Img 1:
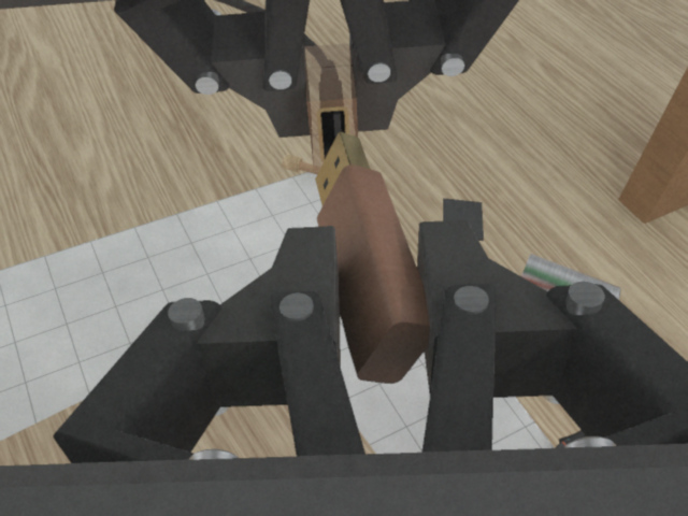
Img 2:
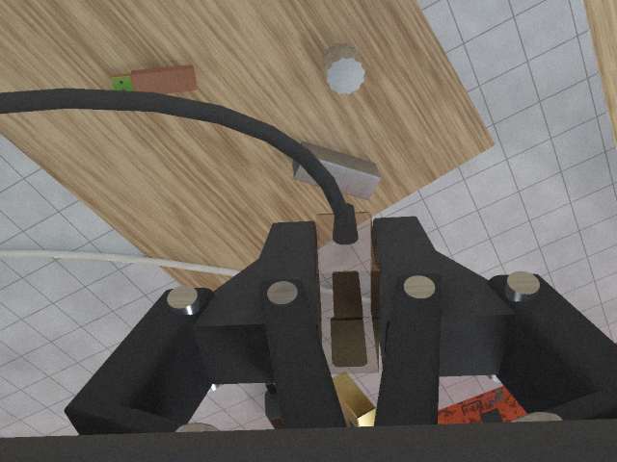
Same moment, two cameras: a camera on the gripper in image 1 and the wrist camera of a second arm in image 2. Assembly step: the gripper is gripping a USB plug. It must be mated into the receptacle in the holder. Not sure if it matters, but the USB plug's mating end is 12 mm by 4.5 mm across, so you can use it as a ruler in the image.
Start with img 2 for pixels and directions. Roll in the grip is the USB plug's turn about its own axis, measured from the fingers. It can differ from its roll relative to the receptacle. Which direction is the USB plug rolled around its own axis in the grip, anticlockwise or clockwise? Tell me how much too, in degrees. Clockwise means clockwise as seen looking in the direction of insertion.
28° clockwise
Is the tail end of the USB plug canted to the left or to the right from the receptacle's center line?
Right
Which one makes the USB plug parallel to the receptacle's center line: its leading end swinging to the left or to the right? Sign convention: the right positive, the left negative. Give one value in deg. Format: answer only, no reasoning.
8
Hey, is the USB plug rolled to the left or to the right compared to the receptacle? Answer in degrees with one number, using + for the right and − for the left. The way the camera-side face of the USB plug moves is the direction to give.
28
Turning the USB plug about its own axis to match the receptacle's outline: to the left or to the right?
Left
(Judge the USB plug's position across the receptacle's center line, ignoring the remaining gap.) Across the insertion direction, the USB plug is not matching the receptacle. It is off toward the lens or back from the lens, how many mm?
Toward the lens, 3 mm.
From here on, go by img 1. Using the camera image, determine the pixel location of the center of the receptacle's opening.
[334, 136]
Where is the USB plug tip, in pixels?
[336, 158]
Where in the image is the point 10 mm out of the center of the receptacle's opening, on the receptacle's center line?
[336, 164]
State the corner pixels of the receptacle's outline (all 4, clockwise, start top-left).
[320, 111], [344, 109], [347, 159], [324, 160]
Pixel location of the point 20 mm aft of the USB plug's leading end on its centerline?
[357, 225]
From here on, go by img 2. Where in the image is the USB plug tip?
[350, 393]
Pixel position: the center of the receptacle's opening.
[348, 339]
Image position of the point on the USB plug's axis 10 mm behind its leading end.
[357, 424]
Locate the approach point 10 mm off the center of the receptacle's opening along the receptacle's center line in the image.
[349, 375]
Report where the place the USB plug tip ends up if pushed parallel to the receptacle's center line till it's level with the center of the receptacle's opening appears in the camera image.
[349, 350]
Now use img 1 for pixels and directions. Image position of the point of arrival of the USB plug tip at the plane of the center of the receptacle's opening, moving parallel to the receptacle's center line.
[333, 124]
